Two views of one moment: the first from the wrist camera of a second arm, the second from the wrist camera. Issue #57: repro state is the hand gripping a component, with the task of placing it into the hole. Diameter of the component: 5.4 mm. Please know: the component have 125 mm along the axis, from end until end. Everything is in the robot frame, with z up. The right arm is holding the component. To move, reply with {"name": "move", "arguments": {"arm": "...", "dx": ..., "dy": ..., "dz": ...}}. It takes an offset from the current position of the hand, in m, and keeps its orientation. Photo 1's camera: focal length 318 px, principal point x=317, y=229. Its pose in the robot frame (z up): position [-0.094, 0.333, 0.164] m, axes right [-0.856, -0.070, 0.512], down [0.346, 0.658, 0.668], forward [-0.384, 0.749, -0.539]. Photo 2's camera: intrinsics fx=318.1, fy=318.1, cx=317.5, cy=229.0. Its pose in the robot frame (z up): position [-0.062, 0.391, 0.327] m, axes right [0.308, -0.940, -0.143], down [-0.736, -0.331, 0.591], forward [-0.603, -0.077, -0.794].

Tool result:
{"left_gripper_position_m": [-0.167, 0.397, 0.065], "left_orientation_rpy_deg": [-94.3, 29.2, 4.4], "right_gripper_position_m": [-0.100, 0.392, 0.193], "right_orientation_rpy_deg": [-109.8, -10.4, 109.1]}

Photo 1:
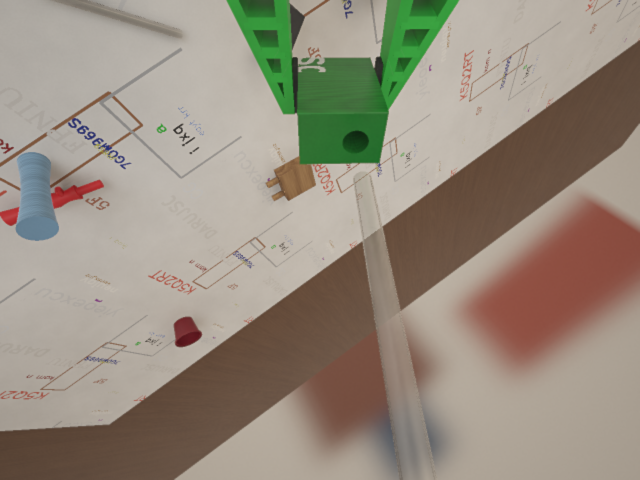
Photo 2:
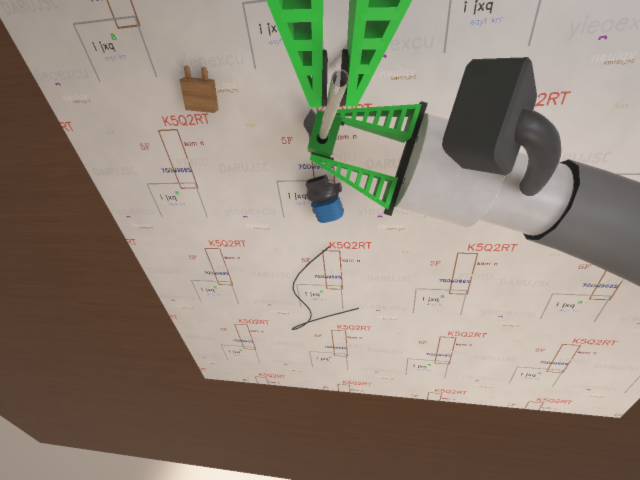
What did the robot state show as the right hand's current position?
[-0.100, 0.392, 0.193]

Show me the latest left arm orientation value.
[-94.3, 29.2, 4.4]

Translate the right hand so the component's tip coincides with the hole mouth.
{"name": "move", "arguments": {"arm": "right", "dx": -0.009, "dy": 0.000, "dz": -0.016}}
